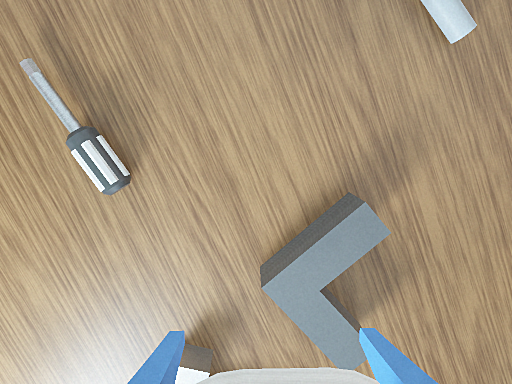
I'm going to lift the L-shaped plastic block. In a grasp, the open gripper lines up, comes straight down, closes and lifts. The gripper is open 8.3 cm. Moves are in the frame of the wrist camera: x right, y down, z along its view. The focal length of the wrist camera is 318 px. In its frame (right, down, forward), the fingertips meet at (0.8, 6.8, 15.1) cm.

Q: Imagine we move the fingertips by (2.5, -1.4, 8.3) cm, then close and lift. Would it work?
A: Yes.

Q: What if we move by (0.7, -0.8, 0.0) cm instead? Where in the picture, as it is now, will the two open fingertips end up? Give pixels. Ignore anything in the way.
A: (199, 320) and (373, 317)

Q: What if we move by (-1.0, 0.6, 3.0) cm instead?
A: (179, 323) and (325, 320)

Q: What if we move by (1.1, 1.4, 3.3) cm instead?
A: (215, 334) and (359, 332)

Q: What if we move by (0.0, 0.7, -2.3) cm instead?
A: (171, 378) and (377, 375)
